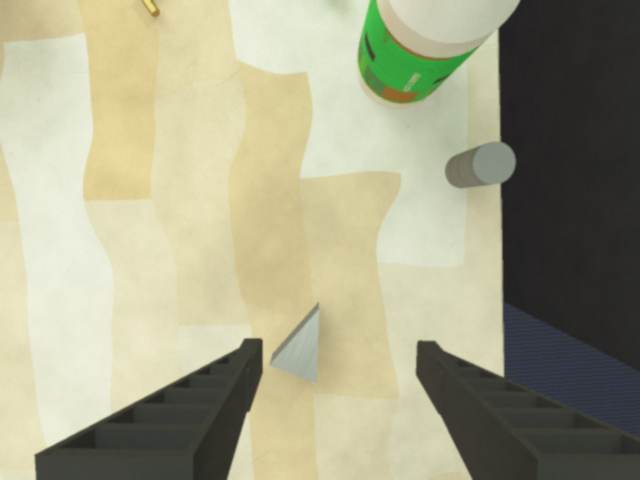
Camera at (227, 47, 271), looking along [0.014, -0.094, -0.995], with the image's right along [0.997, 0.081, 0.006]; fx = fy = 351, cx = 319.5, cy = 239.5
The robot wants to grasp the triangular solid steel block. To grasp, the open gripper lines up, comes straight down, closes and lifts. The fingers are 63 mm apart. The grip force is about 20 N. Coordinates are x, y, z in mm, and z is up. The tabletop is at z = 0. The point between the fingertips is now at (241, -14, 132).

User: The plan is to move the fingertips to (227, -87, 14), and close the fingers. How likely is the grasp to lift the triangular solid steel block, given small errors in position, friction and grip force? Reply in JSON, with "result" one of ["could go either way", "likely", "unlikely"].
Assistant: {"result": "could go either way"}

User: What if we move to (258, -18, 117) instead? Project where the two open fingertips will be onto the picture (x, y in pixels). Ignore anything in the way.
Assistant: (306, 353) and (444, 355)

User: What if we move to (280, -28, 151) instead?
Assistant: (359, 421) and (532, 423)

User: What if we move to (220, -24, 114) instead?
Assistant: (223, 357) and (359, 359)

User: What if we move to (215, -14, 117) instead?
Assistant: (212, 338) and (351, 339)

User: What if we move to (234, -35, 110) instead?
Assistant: (253, 377) and (385, 379)

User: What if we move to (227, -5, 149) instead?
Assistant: (218, 348) and (392, 351)

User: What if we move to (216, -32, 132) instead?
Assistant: (201, 391) and (353, 393)
